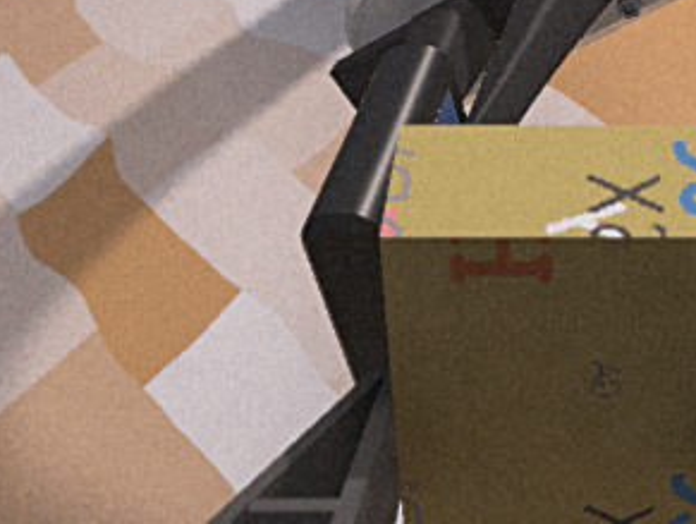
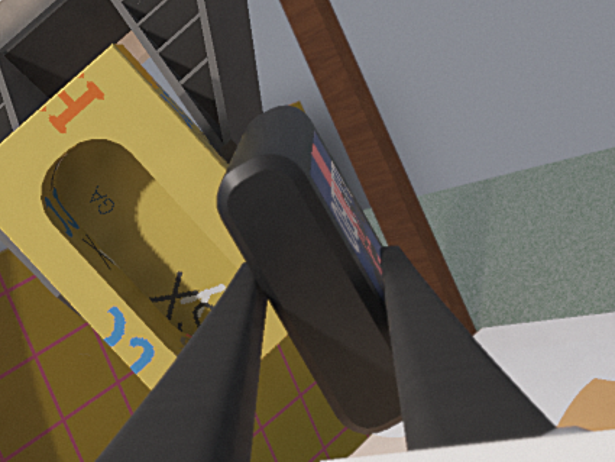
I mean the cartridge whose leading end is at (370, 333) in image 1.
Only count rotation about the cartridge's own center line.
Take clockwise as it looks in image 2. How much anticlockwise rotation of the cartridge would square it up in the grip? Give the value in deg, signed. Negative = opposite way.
-23.0
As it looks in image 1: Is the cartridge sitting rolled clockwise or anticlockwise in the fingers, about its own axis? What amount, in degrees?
Clockwise, 23.0°
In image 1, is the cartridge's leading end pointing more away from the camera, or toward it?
Toward
